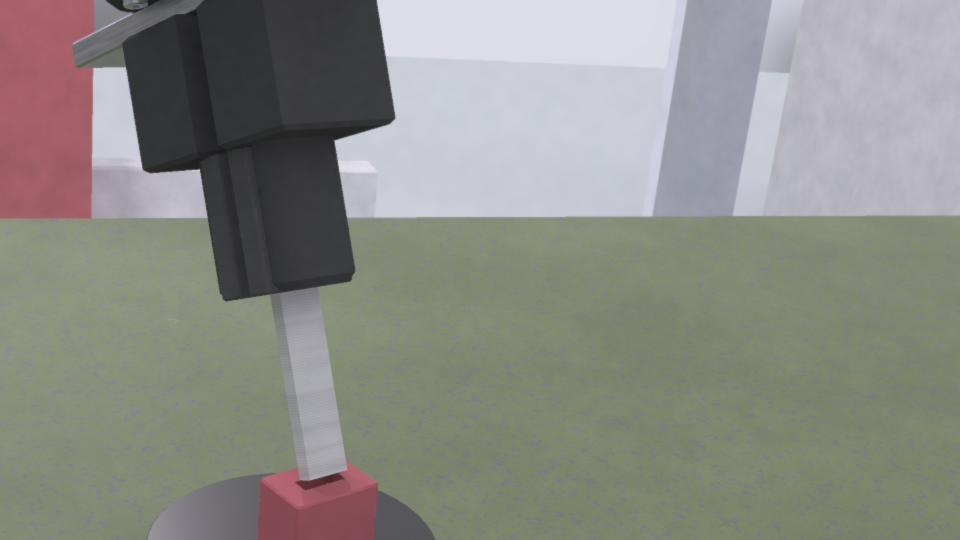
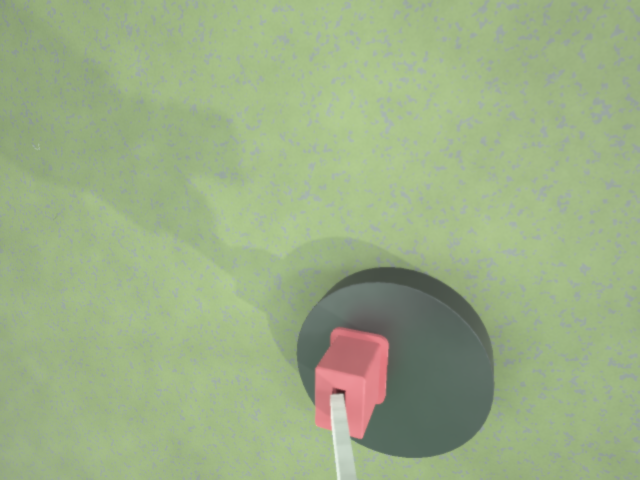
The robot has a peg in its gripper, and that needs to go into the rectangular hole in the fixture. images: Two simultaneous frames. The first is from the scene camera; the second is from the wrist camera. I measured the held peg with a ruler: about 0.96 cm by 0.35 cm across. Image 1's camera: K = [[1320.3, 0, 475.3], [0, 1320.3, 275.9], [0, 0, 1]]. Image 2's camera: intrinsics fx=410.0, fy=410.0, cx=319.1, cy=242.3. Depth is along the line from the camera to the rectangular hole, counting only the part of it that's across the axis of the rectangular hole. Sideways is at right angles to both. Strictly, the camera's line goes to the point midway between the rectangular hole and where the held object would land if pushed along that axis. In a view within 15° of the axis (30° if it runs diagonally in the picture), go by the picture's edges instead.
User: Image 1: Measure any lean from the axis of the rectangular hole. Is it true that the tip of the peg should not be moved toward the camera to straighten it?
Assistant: Yes
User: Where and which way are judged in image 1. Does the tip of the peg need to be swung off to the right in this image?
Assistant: No.
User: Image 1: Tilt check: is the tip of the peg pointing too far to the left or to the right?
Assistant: right
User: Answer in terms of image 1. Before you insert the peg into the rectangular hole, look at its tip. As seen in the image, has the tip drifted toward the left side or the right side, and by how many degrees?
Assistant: The right side, 14 degrees
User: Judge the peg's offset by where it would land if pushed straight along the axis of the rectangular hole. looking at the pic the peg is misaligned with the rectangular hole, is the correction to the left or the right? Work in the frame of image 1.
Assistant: to the left
